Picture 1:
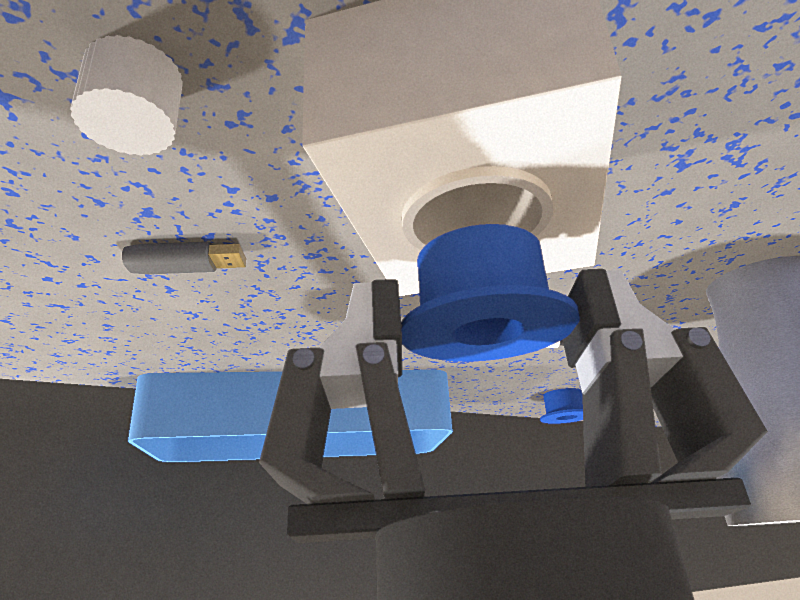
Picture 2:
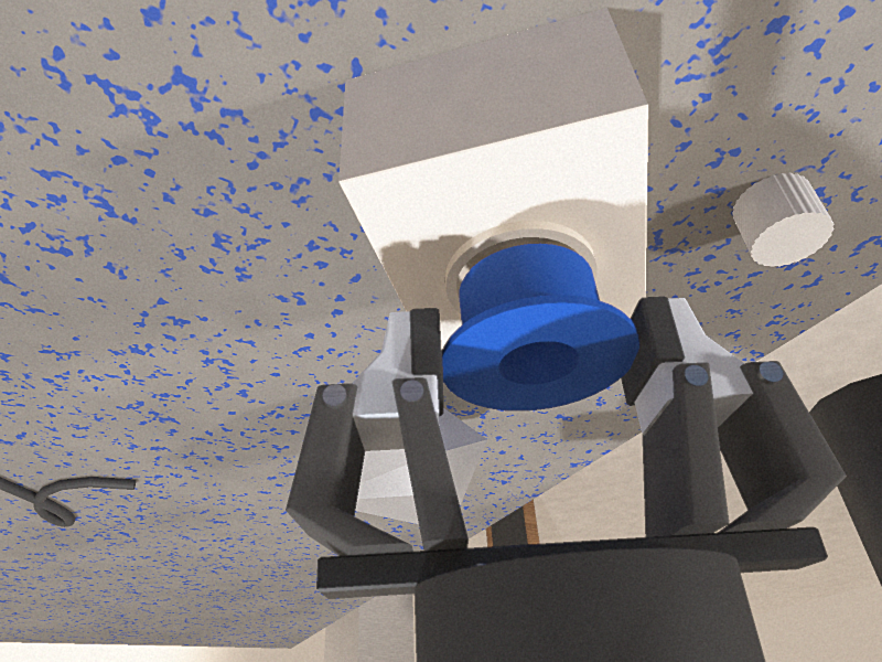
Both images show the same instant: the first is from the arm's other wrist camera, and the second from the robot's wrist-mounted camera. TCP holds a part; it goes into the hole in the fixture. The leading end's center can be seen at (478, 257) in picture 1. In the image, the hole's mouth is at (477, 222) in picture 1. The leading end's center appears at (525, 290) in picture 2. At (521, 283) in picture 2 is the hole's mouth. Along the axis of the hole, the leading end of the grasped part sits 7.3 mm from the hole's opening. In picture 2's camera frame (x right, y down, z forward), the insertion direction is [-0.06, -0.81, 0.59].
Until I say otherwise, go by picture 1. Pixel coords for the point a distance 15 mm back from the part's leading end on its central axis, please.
(485, 309)

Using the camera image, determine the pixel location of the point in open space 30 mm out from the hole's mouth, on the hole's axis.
(491, 329)

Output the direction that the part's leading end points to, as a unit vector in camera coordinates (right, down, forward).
[-0.05, -0.90, 0.43]

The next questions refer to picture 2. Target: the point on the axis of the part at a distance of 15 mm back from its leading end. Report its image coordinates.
(534, 341)

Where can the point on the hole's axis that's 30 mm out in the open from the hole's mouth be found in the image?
(537, 382)

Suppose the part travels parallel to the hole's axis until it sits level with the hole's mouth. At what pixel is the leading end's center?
(521, 267)

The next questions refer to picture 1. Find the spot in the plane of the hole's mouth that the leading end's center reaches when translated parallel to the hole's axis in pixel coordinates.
(475, 234)

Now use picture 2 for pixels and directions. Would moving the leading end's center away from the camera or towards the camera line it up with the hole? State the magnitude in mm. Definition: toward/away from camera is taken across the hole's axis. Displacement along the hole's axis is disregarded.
5.9 mm away

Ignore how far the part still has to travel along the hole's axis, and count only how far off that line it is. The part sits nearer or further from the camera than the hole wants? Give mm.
Nearer, 5.9 mm.

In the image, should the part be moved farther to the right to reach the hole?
No

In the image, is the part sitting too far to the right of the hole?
Yes

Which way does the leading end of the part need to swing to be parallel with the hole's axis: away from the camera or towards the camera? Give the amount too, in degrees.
0.5° away
